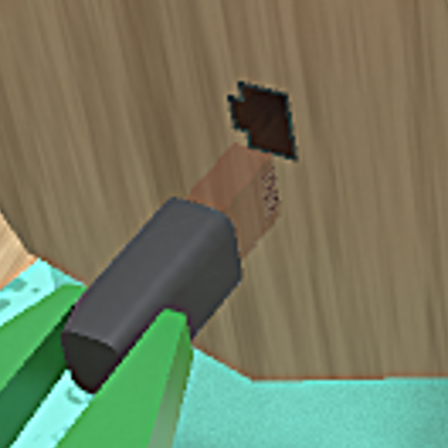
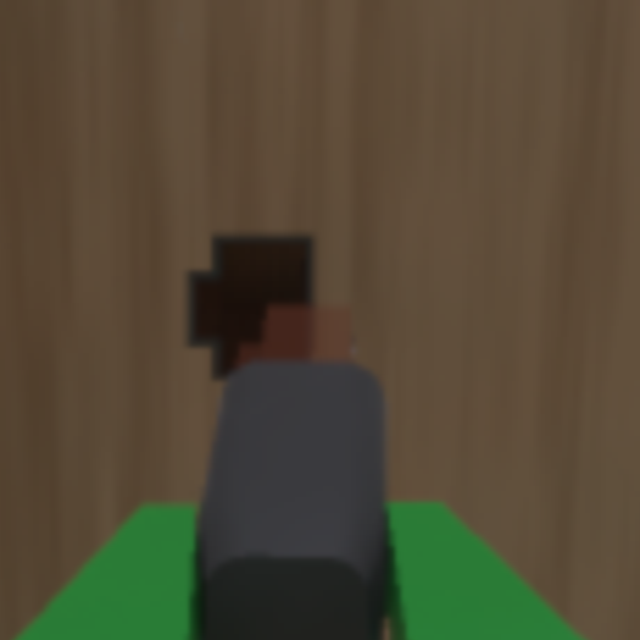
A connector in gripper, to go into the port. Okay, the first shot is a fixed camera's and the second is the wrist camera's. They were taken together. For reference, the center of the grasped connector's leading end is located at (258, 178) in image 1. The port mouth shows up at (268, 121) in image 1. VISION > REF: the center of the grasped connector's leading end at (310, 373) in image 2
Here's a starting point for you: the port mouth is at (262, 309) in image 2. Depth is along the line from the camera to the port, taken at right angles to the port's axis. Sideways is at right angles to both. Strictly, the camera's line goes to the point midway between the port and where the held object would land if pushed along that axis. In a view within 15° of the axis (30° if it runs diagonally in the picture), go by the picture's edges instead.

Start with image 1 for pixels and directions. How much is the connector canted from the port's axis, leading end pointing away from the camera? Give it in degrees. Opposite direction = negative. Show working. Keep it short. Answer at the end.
If it were straight, the connector would be seen about 51° from end-on
It's seen about 51° from end-on
Its rear end leans 51 - 51 = 0°
Answer: 0
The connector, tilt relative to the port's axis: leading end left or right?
Right
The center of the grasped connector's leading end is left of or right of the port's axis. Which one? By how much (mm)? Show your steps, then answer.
Leading end at (258, 178), port at (268, 121)
Gap along the axis ≈ 11.0 mm
Pushed straight in, it lands at (290, 132)
Its miss has a component of 24.8 px right
Scale that way ≈ 6.7 px/mm
Offset = 24.8 / 6.7 = 3.7 mm
Answer: 3.7 mm right
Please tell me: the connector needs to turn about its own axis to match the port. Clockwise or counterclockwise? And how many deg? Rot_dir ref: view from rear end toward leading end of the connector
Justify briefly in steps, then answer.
Across its leading end, its midline runs from (232, 170) to (283, 185)
Matched to the port, that would run from (232, 170) to (283, 186)
So it's rolled about 1° counterclockwise
Answer: 1 degree clockwise
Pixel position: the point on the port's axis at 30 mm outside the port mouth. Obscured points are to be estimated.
(174, 251)
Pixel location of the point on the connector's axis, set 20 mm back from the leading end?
(187, 260)
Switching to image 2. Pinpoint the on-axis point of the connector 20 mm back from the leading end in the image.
(301, 477)
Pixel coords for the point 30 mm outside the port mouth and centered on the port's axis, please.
(264, 470)
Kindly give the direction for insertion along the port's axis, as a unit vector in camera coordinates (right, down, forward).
[-0.01, -0.34, 0.94]
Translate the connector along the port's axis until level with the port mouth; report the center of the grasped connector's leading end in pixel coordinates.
(307, 319)
